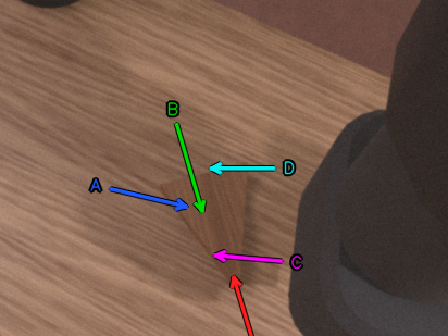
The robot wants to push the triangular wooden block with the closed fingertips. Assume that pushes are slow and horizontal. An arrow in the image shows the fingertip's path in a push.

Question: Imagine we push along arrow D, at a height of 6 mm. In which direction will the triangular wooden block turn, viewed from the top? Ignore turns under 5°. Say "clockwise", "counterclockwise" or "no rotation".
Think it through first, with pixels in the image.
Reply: The push goes from [273, 168] to [211, 168].
In the image, it goes mostly left.
The center of mass is at [214, 213].
The push's line passes above the center of mass.
Pushing left, above the center of mass, turns it counterclockwise.
Answer: counterclockwise
